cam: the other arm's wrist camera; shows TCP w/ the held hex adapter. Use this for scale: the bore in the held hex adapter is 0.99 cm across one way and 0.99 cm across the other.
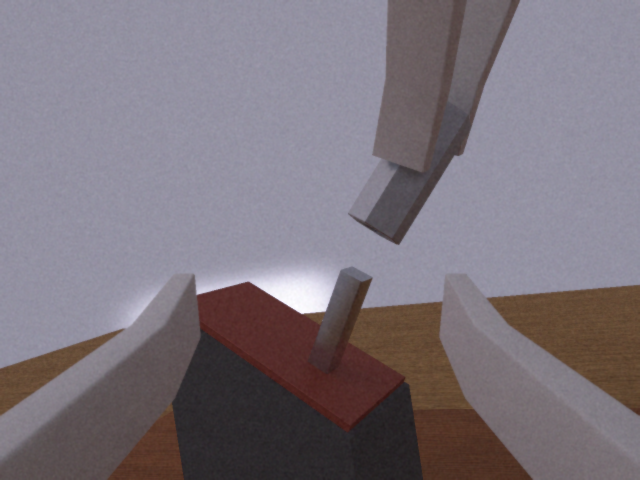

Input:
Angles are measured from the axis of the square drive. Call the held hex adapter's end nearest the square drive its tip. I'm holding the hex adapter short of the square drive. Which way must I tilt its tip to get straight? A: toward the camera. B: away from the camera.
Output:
B
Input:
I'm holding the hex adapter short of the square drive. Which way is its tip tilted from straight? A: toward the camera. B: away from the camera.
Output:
A
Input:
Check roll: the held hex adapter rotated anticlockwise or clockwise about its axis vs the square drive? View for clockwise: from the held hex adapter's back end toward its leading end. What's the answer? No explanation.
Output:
Clockwise
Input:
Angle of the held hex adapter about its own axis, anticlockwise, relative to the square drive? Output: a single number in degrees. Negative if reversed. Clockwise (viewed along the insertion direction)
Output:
-29.8
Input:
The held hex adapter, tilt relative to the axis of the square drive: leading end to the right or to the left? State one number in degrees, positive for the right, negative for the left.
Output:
-11.2
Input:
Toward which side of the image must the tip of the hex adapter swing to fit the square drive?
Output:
Right
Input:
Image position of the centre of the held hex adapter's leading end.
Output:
(373, 229)
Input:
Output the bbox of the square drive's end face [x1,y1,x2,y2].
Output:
[339, 266, 373, 281]
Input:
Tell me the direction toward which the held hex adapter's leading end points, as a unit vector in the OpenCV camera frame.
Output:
[-0.52, 0.85, 0.01]
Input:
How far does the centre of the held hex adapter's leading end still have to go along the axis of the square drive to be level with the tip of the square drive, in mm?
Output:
17.5 mm
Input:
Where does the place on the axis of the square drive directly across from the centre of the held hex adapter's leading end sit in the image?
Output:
(373, 229)
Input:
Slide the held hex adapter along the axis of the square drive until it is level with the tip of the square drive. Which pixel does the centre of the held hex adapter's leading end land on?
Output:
(356, 273)
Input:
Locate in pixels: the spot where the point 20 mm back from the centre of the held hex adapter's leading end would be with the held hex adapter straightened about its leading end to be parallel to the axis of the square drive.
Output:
(393, 176)
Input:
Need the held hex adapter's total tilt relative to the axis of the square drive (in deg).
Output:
20.7°
